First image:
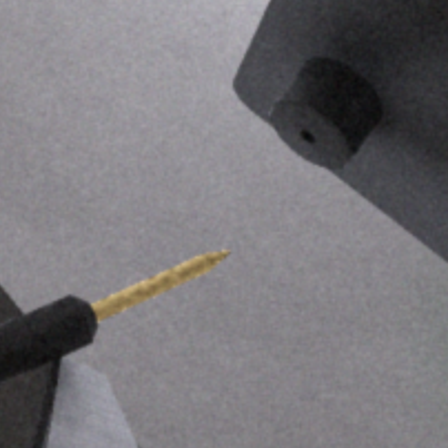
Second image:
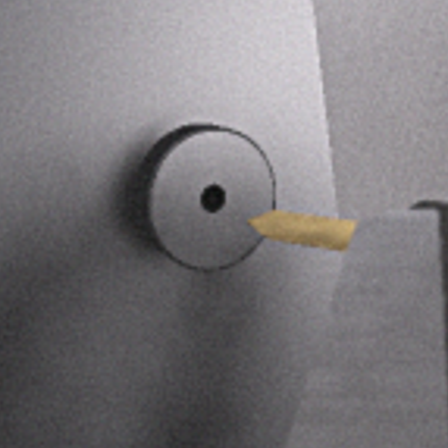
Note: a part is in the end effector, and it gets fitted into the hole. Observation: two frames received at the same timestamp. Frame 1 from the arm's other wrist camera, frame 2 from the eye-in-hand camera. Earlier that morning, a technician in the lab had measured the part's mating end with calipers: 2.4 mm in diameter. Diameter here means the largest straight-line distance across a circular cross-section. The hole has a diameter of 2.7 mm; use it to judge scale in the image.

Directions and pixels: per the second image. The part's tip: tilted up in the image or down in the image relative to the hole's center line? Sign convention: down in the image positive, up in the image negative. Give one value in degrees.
-1
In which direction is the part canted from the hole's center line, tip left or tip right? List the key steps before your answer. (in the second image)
Tip at (248, 221)
10 mm back along its center line: (324, 232)
If it were straight, that would be at (276, 234)
The difference has a component of 51.5 px right
At about 11.79 px/mm, that's 51.5 / 11.79 = 4.4 mm
Its tail end leans asin(4.4 / 10) = 26° that way, so its tip points left
Answer: Left
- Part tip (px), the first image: (229, 251)
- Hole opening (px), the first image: (308, 137)
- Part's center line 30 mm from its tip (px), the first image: (19, 346)
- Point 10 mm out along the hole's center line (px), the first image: (268, 189)
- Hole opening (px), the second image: (213, 198)
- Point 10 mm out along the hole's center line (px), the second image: (233, 207)
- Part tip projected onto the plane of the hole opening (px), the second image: (204, 199)
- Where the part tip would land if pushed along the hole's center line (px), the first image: (313, 141)
